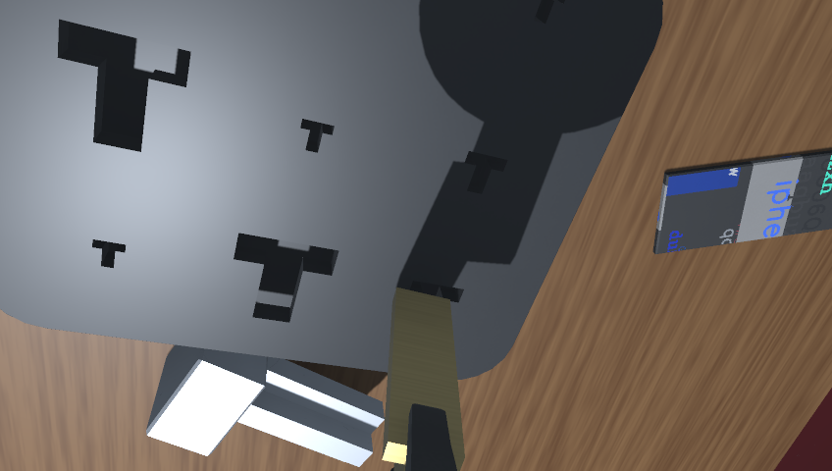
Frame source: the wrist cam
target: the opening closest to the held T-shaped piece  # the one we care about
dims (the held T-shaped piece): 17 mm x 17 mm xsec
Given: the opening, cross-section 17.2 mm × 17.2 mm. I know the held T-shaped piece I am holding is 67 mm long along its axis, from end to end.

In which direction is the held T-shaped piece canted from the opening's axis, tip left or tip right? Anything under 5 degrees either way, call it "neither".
right

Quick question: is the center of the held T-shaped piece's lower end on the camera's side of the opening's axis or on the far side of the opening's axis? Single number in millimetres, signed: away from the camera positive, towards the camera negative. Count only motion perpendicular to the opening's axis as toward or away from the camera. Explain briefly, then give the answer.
Tip at [416, 316], opening at [430, 306]
Gap along the axis ≈ 5.8 mm
Pushed straight in, it lands at [413, 305]
Its miss has a component of 5.3 px towards the camera
Scale that way ≈ 2.45 px/mm
Offset = 5.3 / 2.45 = 2.2 mm
=> -2.2

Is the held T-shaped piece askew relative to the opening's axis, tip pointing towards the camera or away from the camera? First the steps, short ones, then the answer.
Tip at [416, 316]
30 mm back along its center line: [416, 375]
If it were straight, that would be at [431, 384]
The difference has a component of 11.9 px towards the camera
At about 2.68 px/mm, that's 11.9 / 2.68 = 4.4 mm
Its back end leans asin(4.4 / 30) = 8° that way, so its tip points away from the camera
=> away

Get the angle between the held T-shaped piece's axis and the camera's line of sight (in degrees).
32 degrees

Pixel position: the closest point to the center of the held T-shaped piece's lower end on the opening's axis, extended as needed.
[433, 317]

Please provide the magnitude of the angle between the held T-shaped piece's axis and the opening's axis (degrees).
11 degrees
